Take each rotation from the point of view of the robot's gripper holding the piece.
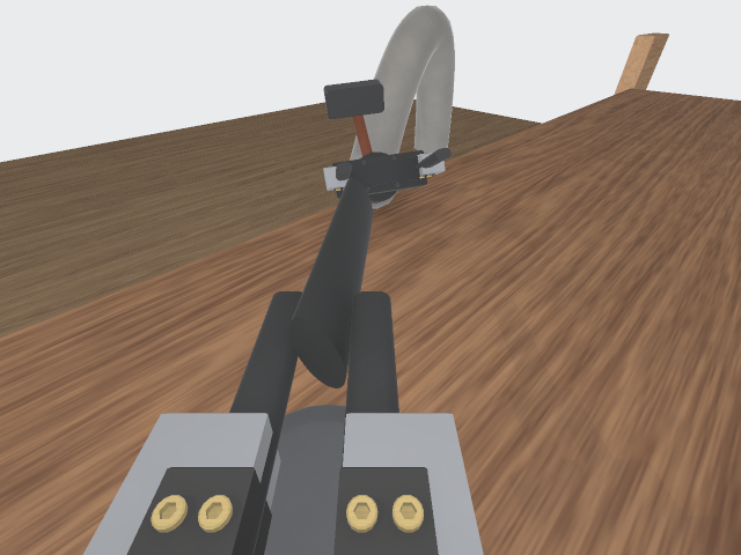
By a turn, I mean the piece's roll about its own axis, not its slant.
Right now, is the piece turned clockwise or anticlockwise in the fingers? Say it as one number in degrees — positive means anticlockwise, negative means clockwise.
20

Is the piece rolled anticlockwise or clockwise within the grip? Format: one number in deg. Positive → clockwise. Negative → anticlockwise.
-20
